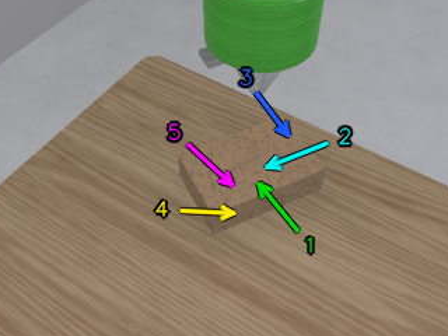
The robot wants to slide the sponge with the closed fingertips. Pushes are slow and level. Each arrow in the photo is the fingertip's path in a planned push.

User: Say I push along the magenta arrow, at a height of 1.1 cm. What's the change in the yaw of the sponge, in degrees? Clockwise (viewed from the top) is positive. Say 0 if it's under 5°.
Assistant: -20
